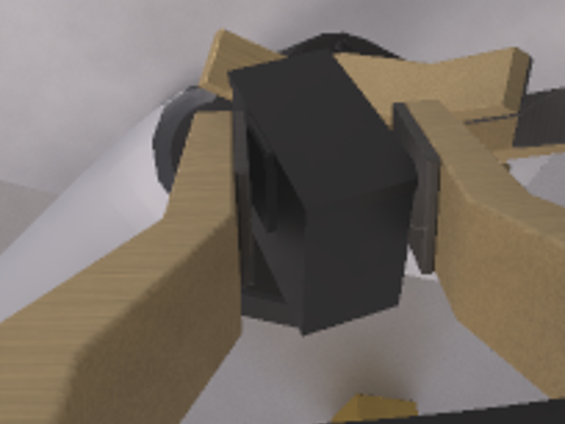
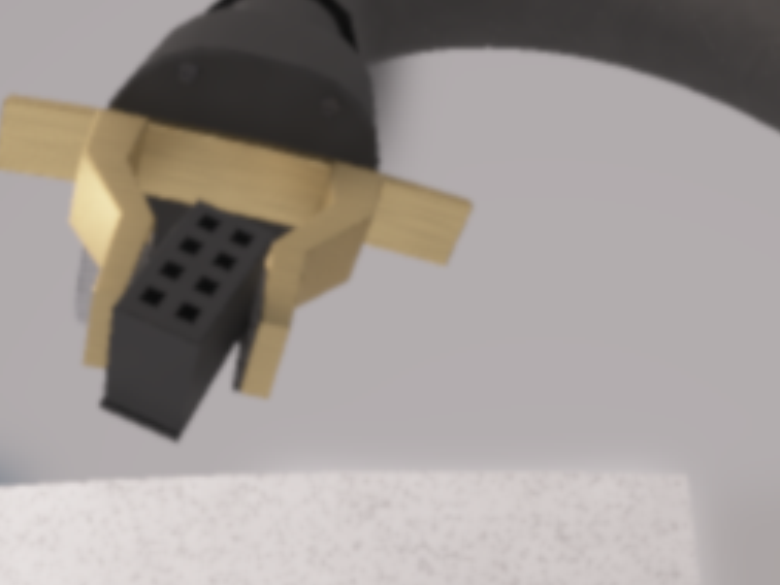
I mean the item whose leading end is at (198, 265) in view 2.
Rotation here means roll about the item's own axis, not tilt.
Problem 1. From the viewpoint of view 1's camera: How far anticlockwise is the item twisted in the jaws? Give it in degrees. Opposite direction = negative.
17
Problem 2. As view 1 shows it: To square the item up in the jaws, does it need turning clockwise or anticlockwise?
Clockwise
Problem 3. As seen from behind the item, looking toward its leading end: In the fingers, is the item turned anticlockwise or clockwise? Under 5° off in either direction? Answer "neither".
Anticlockwise
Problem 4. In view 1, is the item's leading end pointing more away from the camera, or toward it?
Away
